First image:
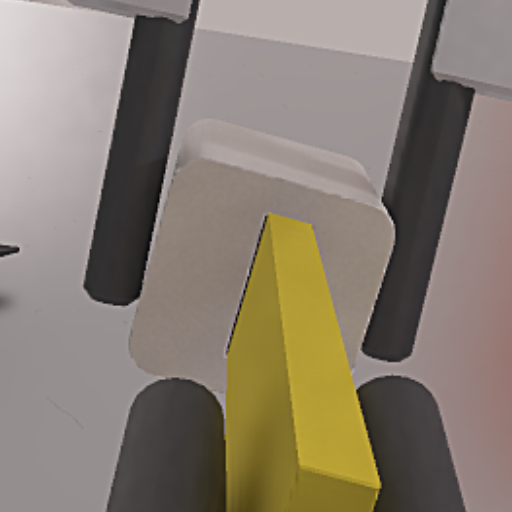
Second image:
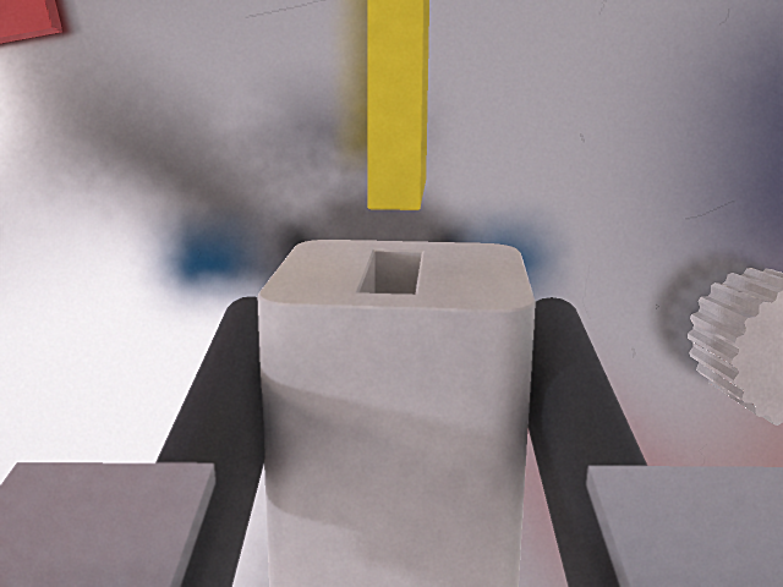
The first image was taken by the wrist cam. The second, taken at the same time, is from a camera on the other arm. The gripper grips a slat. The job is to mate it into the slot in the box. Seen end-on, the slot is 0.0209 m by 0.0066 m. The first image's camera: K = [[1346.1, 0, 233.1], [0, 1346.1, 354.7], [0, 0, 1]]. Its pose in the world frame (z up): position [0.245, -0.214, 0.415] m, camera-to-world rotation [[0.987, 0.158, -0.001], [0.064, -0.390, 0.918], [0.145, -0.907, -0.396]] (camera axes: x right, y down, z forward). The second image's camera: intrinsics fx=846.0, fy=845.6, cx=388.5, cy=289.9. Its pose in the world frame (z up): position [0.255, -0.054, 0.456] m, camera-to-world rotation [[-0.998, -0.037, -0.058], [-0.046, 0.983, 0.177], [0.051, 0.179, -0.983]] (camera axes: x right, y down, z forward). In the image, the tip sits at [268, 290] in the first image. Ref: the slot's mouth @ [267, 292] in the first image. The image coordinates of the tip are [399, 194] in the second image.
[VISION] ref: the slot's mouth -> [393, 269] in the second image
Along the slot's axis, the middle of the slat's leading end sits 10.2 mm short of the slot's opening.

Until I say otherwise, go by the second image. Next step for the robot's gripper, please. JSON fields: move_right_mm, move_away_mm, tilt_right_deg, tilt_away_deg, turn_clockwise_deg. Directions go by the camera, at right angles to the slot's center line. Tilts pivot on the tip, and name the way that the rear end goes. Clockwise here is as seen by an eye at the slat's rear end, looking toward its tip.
{"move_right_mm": -0.7, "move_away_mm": 2.8, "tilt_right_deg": 0, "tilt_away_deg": 0, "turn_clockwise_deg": 0}
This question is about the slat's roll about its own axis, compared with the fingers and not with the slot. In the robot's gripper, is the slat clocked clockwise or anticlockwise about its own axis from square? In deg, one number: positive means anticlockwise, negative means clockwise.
-17
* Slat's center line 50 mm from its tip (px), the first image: [280, 420]
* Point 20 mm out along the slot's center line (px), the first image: [271, 333]
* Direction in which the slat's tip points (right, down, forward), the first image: [0.00, -0.29, 0.96]
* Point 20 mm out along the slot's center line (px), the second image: [394, 109]
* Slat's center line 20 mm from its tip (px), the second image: [401, 20]
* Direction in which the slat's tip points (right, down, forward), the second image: [-0.01, 0.96, 0.29]
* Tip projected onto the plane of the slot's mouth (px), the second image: [398, 275]
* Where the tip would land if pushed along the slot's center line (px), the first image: [267, 272]
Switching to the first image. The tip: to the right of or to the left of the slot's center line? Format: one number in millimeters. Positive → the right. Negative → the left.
-0.1
